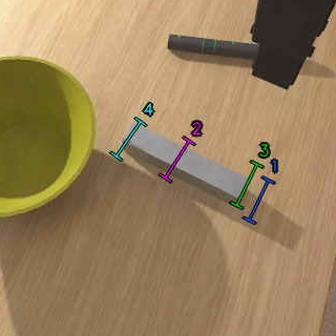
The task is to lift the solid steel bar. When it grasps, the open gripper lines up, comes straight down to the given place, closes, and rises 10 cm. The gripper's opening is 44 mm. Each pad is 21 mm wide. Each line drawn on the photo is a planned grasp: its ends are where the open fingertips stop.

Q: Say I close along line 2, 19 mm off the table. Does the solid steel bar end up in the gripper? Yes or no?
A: Yes
